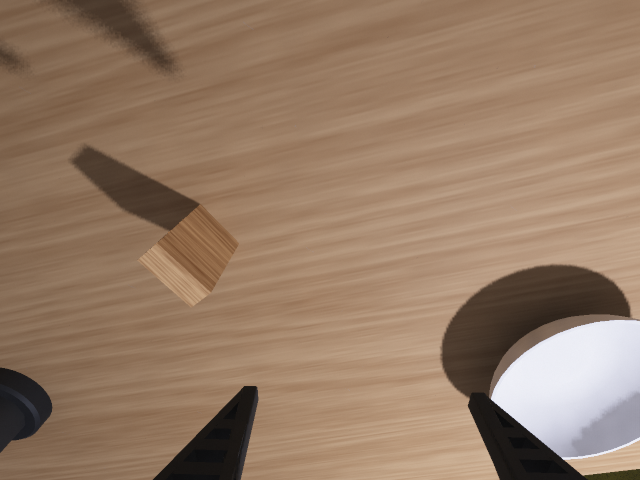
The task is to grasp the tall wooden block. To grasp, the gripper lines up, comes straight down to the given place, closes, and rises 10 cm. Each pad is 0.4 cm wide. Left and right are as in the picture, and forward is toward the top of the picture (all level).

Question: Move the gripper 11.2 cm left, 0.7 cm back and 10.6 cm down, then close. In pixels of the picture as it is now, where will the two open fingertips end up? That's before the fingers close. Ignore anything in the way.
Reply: [122, 265] and [235, 268]

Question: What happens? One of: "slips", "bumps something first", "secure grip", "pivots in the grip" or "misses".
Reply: secure grip
